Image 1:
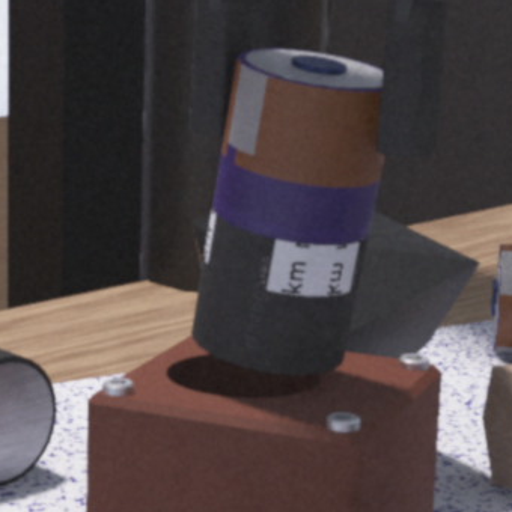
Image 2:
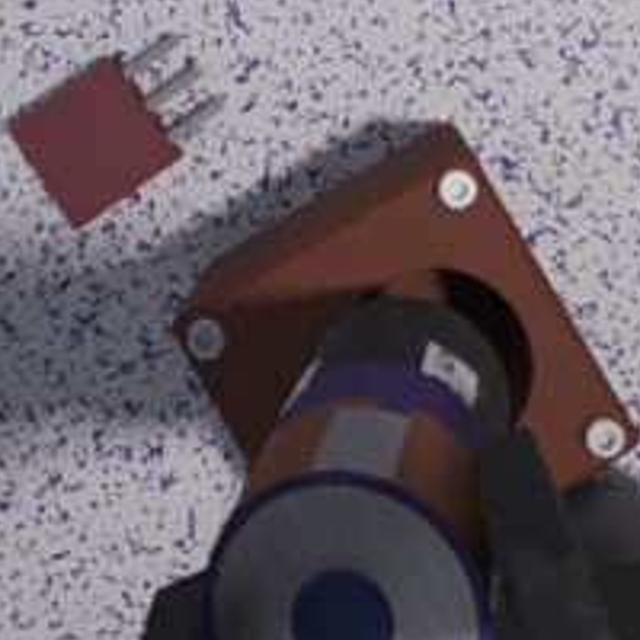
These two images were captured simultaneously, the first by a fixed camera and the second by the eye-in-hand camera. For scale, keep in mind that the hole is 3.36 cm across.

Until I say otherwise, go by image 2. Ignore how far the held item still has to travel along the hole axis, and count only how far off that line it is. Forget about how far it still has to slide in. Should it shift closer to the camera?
Yes

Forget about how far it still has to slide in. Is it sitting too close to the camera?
No

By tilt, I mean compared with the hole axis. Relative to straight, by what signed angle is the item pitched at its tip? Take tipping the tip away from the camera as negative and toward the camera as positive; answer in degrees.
+2°

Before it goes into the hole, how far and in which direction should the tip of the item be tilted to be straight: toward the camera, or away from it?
2° away from the camera

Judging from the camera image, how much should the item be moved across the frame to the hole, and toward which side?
5.1 mm toward the right

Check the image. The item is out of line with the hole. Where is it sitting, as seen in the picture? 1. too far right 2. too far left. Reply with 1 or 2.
2

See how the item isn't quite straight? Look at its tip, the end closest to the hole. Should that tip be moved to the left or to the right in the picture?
Left

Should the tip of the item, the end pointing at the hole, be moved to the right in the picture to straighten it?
No
